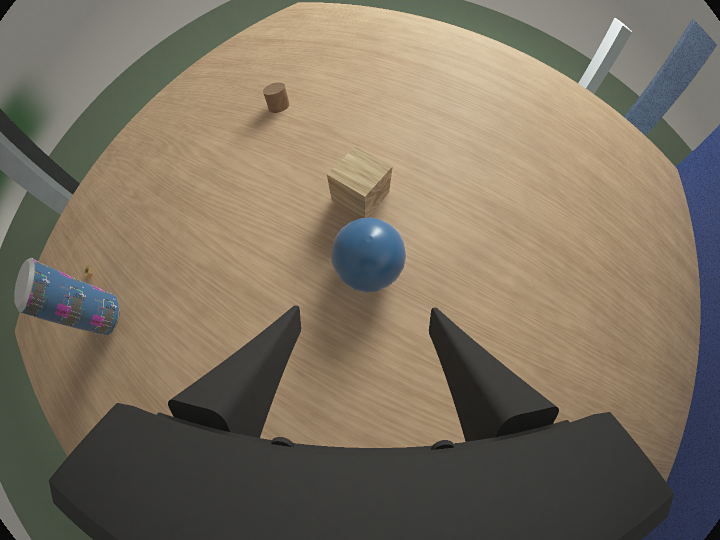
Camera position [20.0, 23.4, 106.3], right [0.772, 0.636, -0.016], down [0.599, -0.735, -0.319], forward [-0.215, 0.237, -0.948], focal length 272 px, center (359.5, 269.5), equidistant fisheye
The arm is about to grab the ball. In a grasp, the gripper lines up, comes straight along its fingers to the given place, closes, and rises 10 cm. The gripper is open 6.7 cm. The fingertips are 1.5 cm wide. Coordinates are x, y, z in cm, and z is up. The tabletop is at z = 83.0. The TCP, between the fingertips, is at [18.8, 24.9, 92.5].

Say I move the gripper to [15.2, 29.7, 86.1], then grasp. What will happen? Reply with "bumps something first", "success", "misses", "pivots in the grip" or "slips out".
success

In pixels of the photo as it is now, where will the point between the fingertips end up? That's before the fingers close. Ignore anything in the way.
[366, 256]

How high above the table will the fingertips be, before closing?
3.1 cm

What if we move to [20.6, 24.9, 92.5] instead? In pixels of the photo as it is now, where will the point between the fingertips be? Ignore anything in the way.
[391, 341]
